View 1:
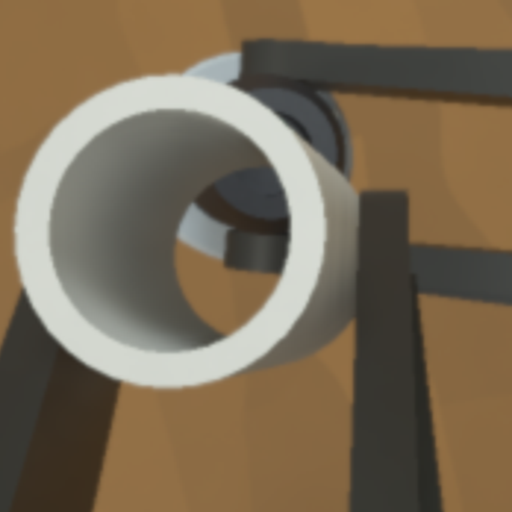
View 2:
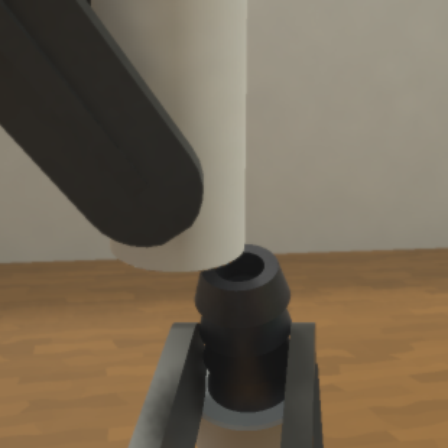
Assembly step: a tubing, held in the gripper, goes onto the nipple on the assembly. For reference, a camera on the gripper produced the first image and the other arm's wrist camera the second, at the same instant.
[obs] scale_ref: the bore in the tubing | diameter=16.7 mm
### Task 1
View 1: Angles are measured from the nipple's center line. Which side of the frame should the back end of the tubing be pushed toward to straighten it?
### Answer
Right
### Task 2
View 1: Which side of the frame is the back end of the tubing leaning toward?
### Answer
Left
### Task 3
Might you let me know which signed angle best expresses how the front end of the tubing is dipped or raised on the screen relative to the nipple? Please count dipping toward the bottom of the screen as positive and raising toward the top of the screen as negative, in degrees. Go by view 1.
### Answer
+5°
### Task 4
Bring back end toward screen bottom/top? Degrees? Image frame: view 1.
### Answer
Toward screen bottom, 5°
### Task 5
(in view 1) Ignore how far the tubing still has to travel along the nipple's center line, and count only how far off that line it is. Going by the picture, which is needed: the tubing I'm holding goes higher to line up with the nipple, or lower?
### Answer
higher
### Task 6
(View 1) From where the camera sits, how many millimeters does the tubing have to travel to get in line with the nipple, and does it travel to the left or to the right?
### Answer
1.3 mm, to the right
